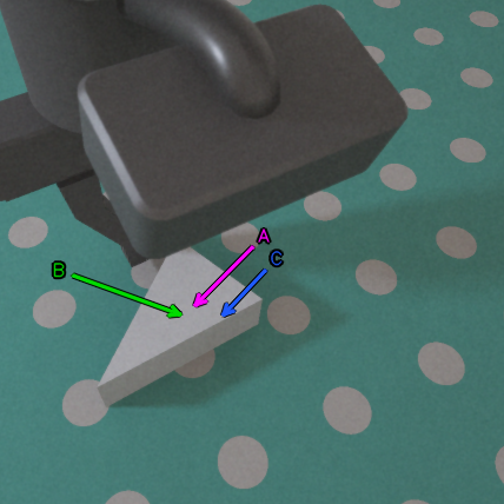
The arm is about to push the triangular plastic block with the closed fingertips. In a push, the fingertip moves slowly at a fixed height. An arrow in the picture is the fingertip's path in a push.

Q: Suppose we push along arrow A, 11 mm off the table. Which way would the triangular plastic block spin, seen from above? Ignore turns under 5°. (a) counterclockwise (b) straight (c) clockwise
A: b
